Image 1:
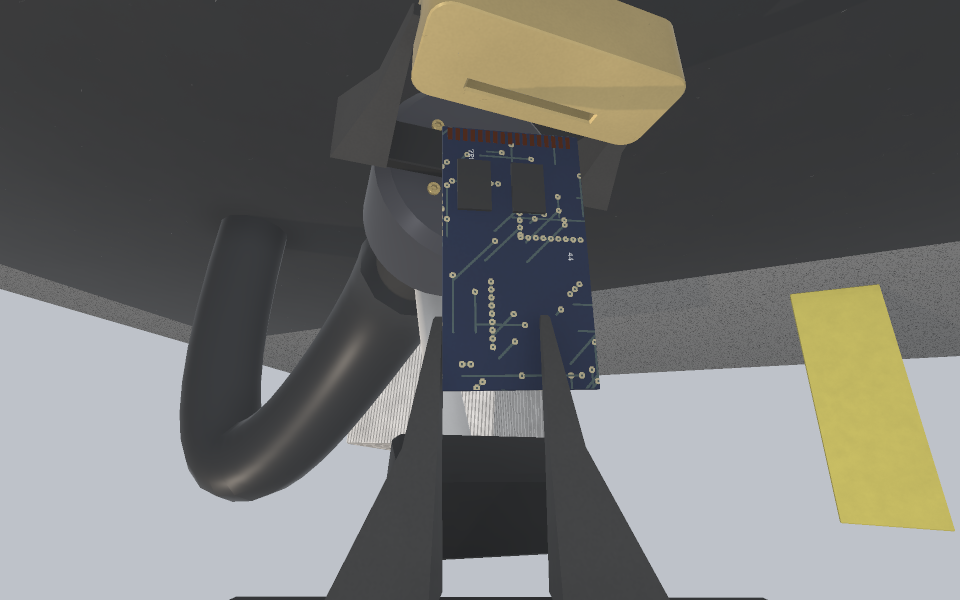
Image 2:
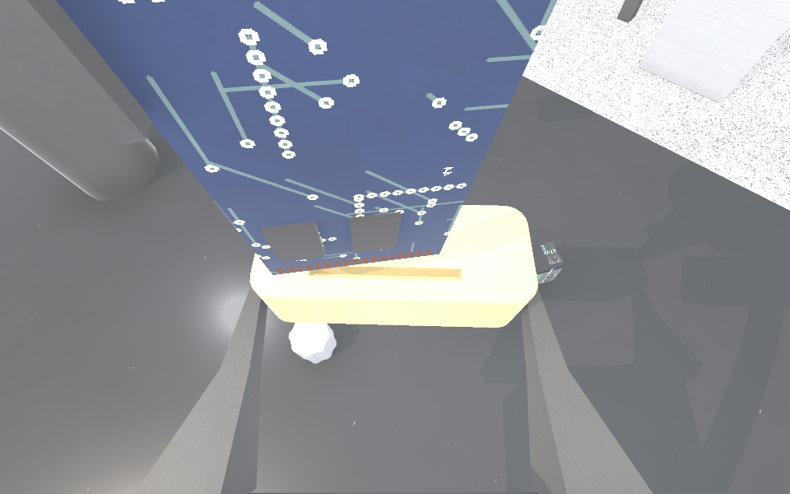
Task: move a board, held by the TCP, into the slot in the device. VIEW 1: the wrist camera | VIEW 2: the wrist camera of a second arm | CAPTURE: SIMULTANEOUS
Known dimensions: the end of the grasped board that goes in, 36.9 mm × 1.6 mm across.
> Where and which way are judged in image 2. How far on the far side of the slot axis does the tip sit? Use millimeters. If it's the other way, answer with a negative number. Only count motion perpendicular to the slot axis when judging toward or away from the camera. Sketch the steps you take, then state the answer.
Image 2: tip at (357, 261), slot at (385, 271)
Image 1: tip at (510, 133), slot at (532, 102)
Let g be the gap along the axis, d the offset away from image 2's camera, and s the offset to the right in image 2
s ≈ -6.2 mm
In image 2 it looks 2.4 mm out along the axis: 0.4 g + 0.91 d + 0.07 s = 2.4
In image 1 it looks 7.0 mm out along the axis: 0.72 g - 0.65 d + 0.23 s = 7.0
Solving: g = 10.4 mm, d = -1.5 mm
Answer: -1.5
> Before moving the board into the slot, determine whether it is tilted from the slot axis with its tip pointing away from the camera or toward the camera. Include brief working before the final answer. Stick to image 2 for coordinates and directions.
Tip at (357, 261)
50 mm back along its center line: (341, 95)
If it were straight, that would be at (319, 61)
The difference has a component of 33.0 px toward the camera
At about 6.48 px/mm, that's 33.0 / 6.48 = 5.1 mm
Its tail end leans asin(5.1 / 50) = 6° that way, so its tip points away from the camera
Answer: Away
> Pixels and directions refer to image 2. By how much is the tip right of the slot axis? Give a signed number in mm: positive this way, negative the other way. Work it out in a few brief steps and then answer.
Tip at (357, 261), slot at (385, 271)
Gap along the axis ≈ 10.4 mm
Pushed straight in, it lands at (361, 279)
Its miss has a component of 25.0 px left
Scale that way ≈ 4.05 px/mm
Offset = 25.0 / 4.05 = 6.2 mm
Answer: -6.2
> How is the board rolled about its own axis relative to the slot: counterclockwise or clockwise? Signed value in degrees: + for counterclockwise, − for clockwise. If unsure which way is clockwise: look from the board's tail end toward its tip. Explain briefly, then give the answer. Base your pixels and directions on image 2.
Across its tip, its midline runs from (272, 272) to (438, 251)
Matched to the slot, that would run from (273, 257) to (440, 265)
So it's rolled about 10° counterclockwise
Answer: 10
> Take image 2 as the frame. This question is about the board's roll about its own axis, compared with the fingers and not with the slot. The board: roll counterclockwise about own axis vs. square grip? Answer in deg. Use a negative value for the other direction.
-11
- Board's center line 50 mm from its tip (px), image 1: (519, 314)
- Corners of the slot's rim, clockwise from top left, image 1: (468, 80), (594, 115), (589, 122), (465, 88)
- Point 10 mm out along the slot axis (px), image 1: (534, 131)
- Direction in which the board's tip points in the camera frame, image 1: [-0.02, -0.96, 0.27]
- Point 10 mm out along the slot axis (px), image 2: (384, 253)
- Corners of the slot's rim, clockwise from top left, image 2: (309, 264), (461, 267), (462, 278), (308, 274)
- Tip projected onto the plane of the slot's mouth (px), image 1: (509, 103)
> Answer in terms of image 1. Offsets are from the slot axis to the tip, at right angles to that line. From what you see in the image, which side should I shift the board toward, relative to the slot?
The right
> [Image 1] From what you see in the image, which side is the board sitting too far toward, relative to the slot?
The left
